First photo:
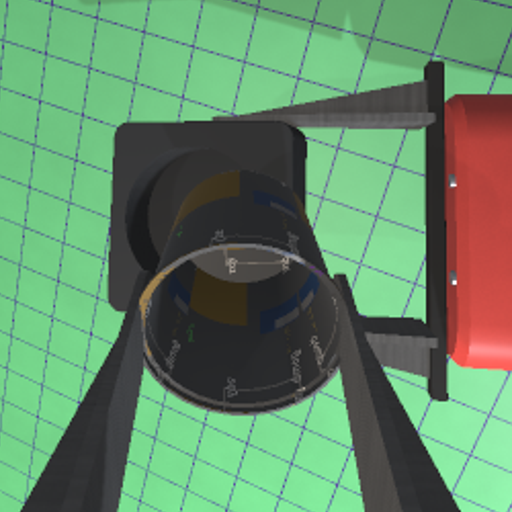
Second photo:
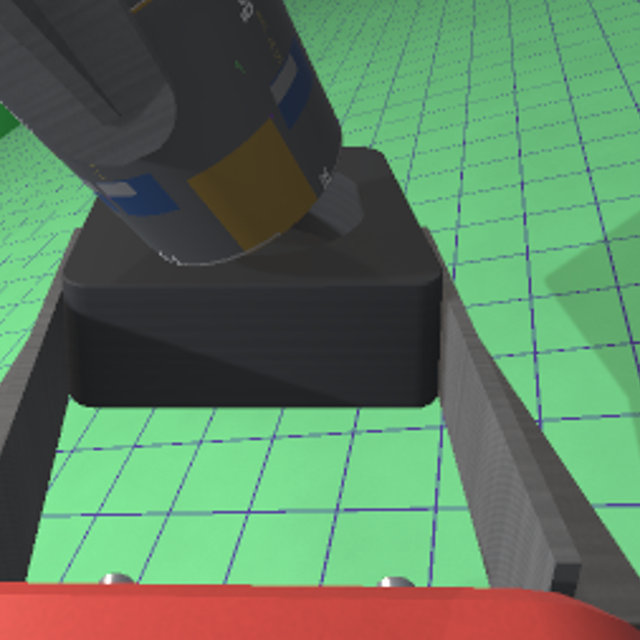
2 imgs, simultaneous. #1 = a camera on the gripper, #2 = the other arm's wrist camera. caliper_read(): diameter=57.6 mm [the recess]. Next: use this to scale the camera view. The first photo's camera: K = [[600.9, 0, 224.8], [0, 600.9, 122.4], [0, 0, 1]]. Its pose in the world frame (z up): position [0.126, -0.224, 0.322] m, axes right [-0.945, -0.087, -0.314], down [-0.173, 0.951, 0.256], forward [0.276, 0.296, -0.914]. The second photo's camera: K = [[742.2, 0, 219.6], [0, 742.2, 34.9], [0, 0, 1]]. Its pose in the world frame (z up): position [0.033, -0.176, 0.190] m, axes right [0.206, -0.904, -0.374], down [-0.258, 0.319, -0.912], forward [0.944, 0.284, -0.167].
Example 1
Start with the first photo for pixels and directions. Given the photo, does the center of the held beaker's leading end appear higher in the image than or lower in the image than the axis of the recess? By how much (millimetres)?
6.6 mm lower

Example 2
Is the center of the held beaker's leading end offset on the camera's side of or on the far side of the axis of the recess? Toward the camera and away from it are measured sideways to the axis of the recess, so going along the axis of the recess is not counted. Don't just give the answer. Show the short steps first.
The first photo: leading end at (242, 229), recess at (191, 219)
The second photo: leading end at (240, 174), recess at (248, 198)
Let g be the gap along the axis, d the offset away from the first photo's camera, and s the offset downward in the first photo
s ≈ 6.6 mm
In the first photo it looks -17.4 mm out along the axis: 0.37 g + 0.93 d - 0.03 s = -17.4
In the second photo it looks 4.9 mm out along the axis: 0.91 g + 0.4 d - 0.08 s = 4.9
Solving: g = 17.1 mm, d = -25.3 mm
Answer: camera's side

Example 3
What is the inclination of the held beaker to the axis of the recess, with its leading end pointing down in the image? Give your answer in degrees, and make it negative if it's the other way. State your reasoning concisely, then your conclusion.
Leading end at (242, 229)
50 mm back along its center line: (241, 328)
If it were straight, that would be at (189, 240)
The difference has a component of 96.8 px down in the image
At about 3.77 px/mm, that's 96.8 / 3.77 = 25.7 mm
Its rear end leans asin(25.7 / 50) = 31° that way, so its leading end points up in the image
Answer: -31

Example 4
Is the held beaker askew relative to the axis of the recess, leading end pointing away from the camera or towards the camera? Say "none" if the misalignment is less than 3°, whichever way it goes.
away
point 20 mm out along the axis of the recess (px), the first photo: (170, 221)
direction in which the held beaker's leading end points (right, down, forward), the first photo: [0.03, -0.38, 0.92]
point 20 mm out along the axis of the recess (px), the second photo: (247, 120)
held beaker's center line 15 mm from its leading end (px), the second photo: (204, 122)
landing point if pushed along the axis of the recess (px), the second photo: (242, 249)
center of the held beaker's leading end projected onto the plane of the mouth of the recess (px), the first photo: (255, 226)
